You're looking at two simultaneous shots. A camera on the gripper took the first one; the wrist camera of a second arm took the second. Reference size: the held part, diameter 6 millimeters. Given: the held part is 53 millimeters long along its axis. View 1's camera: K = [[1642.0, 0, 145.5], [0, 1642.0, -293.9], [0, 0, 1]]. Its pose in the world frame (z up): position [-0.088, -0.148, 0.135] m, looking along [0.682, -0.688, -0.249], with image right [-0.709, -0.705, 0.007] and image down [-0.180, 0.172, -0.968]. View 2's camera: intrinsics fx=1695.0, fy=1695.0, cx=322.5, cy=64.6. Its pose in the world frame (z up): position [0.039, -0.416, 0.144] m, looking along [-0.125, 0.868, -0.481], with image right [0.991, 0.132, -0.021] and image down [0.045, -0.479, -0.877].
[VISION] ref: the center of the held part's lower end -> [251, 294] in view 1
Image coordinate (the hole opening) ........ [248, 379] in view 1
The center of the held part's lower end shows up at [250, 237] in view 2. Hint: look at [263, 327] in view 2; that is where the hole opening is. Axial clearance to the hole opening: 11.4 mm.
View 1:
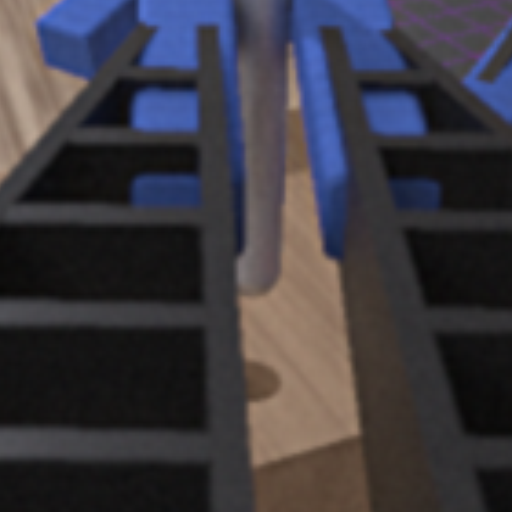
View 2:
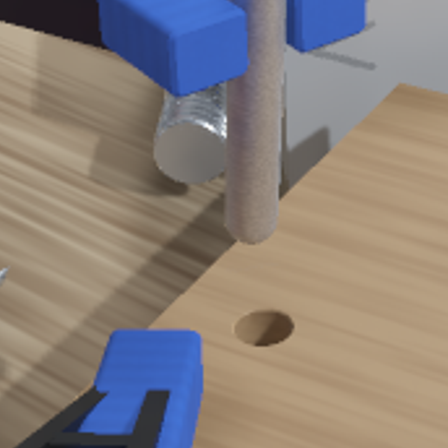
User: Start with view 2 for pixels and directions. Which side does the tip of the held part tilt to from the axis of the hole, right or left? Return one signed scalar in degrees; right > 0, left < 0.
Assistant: -3

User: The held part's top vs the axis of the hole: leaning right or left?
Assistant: Right

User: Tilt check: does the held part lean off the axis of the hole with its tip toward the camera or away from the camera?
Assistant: Away

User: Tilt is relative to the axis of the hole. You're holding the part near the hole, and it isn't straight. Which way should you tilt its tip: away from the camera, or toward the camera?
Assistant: toward

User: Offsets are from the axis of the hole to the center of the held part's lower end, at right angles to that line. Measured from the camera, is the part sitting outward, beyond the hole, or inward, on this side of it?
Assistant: Outward
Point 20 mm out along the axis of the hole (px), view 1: [253, 208]
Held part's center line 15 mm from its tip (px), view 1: [256, 152]
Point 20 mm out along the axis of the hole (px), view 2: [256, 180]
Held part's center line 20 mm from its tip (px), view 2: [254, 94]
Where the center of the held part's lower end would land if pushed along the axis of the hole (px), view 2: [254, 319]
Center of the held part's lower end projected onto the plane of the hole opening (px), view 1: [248, 391]
